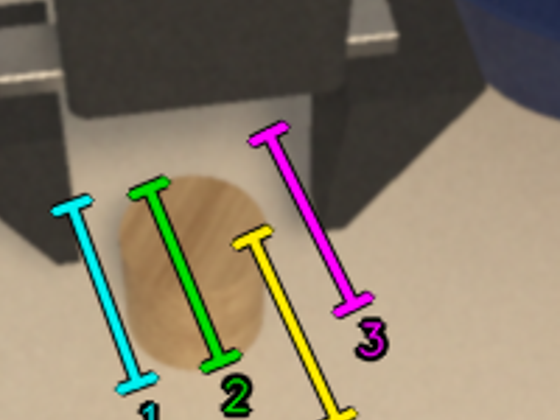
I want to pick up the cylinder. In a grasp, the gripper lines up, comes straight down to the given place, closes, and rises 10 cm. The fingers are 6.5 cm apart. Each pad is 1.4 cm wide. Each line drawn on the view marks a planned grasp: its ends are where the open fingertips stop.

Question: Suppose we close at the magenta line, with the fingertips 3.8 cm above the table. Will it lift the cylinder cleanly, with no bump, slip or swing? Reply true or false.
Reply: false
